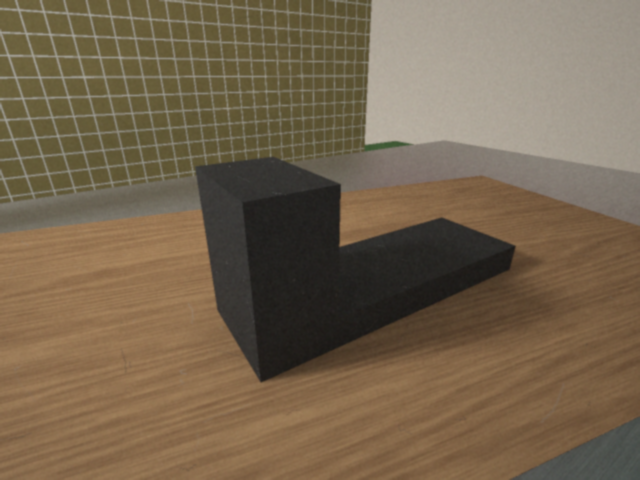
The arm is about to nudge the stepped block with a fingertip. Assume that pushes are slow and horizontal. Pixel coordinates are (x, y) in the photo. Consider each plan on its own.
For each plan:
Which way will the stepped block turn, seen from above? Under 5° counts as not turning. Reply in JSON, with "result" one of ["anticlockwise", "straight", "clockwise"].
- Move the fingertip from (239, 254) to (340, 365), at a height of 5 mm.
{"result": "anticlockwise"}
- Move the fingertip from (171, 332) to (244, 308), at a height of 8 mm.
{"result": "straight"}
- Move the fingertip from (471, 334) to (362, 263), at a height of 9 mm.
{"result": "anticlockwise"}
